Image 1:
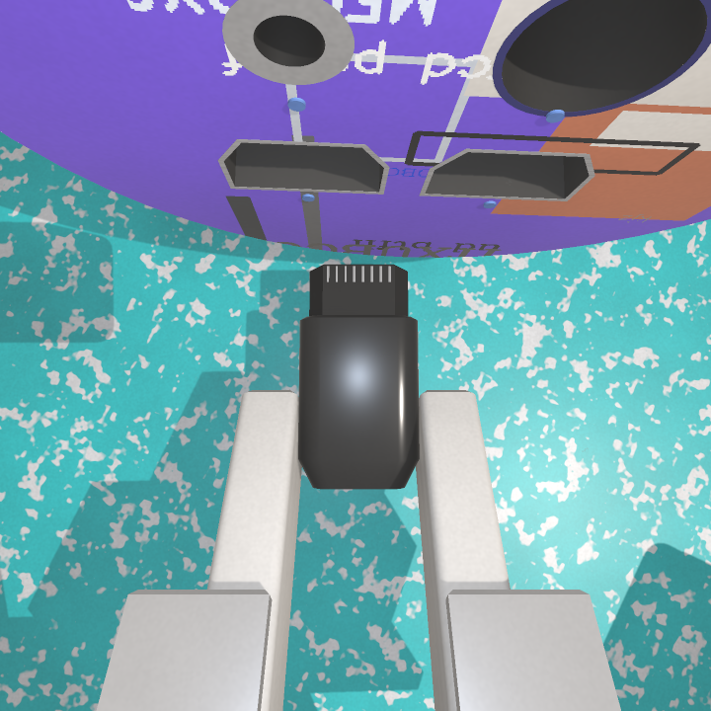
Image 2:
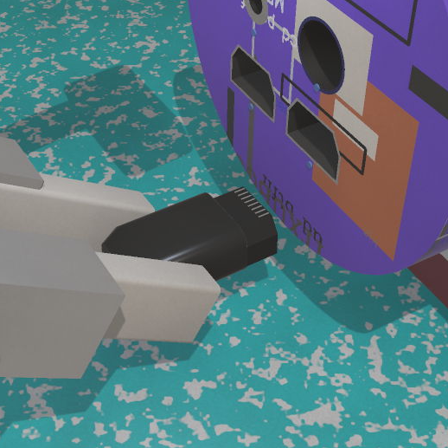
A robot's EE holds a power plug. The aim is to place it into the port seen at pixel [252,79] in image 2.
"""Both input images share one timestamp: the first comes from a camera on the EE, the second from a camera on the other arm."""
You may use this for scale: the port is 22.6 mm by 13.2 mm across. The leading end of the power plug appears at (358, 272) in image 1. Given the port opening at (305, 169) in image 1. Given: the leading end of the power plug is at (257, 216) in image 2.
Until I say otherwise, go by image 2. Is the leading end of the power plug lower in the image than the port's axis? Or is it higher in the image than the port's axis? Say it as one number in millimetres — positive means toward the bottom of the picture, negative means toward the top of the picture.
+38.0
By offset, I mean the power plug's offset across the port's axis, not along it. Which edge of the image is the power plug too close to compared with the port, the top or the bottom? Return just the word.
bottom
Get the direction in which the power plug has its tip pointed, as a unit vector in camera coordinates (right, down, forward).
[0.88, -0.32, 0.36]
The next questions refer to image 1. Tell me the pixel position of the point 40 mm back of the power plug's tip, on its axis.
(358, 449)
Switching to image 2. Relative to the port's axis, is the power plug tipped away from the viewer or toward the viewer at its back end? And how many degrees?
toward, 1°
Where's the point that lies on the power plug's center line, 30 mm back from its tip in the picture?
(171, 251)
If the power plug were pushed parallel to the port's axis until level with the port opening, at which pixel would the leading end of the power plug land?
(264, 213)
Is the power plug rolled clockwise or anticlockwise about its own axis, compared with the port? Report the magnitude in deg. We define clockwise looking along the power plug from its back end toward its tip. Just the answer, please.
anticlockwise, 3°
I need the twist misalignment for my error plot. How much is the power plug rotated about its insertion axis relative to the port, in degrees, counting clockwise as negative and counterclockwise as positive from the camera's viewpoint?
3°
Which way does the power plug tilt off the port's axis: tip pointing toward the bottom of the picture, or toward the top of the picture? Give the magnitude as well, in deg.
up, 1°
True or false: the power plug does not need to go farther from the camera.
True
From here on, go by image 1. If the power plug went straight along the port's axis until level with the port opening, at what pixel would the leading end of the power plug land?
(359, 261)
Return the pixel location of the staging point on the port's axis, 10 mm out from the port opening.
(302, 236)
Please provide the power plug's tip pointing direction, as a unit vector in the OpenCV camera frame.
[0.00, -0.99, 0.11]
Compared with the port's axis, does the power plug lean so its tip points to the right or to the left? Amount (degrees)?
left, 1°
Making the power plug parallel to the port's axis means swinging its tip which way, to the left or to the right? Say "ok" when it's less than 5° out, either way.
ok
